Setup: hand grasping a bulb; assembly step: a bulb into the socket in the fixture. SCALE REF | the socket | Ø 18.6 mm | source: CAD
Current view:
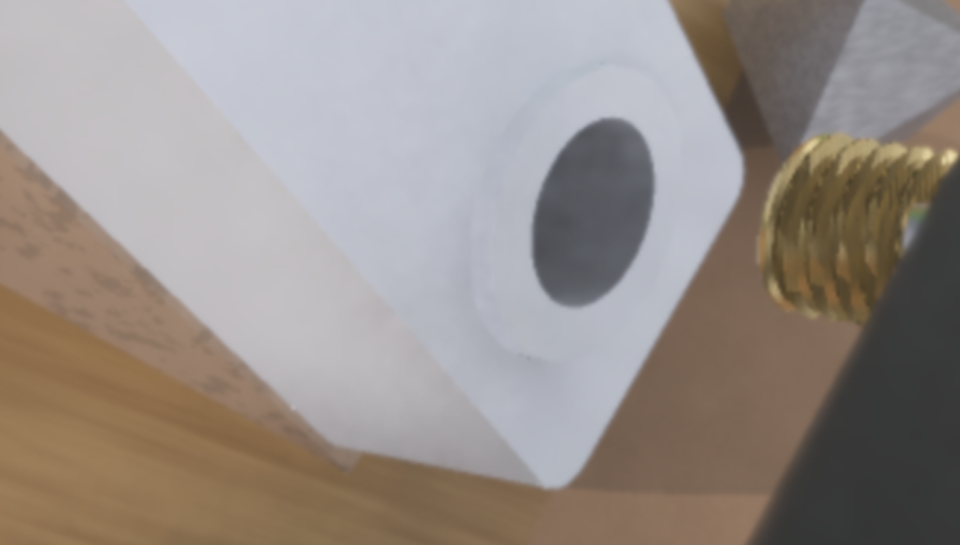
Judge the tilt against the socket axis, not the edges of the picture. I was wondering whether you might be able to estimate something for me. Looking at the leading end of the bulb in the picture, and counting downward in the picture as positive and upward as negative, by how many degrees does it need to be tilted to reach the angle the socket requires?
+1.9°
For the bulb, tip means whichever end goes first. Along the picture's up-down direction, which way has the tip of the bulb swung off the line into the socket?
Upward
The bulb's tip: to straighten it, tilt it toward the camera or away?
Toward, by 3.7°.
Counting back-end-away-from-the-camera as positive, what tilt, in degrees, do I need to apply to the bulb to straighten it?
3.7 degrees
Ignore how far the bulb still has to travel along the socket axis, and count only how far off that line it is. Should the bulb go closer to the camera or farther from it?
Farther
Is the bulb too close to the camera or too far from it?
Too close
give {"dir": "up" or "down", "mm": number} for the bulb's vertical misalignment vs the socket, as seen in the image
{"dir": "up", "mm": 2}
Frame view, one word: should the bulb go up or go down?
down
